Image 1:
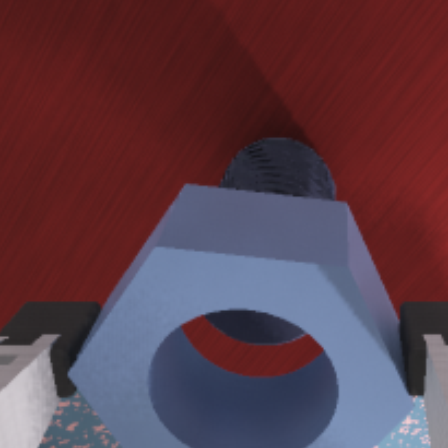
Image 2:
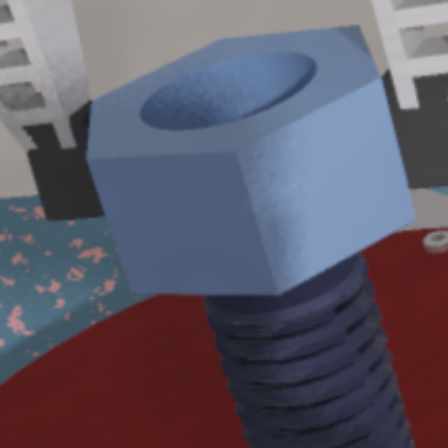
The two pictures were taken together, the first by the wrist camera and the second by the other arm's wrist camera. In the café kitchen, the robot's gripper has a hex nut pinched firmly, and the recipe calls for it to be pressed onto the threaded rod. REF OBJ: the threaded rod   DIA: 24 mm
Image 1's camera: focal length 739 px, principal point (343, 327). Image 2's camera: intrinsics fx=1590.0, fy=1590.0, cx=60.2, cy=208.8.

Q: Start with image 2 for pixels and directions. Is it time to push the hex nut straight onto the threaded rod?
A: Yes. It's lined up and straight, so slide it straight on.
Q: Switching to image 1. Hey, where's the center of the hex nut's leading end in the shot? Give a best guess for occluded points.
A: (257, 311)
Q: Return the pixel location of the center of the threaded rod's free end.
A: (262, 287)
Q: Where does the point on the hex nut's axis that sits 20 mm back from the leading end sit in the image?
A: (244, 389)
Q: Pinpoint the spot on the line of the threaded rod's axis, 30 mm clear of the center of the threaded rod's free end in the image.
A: (242, 400)
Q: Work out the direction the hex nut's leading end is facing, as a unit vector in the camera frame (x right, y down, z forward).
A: [-0.01, -0.52, 0.85]
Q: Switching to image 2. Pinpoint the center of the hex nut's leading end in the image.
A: (266, 223)
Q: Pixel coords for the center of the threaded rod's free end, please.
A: (280, 272)
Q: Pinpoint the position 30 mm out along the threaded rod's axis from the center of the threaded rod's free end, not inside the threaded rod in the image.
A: (223, 77)
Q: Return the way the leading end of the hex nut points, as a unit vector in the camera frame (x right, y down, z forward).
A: [0.30, 0.88, 0.37]
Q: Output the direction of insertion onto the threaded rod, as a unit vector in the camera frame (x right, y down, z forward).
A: [0.30, 0.88, 0.37]
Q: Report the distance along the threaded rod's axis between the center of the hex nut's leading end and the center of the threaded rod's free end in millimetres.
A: 7.8 mm
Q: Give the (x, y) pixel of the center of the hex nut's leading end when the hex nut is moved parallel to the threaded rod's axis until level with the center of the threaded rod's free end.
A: (280, 272)
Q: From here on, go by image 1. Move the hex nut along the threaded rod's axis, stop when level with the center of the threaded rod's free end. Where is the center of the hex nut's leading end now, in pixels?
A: (262, 287)
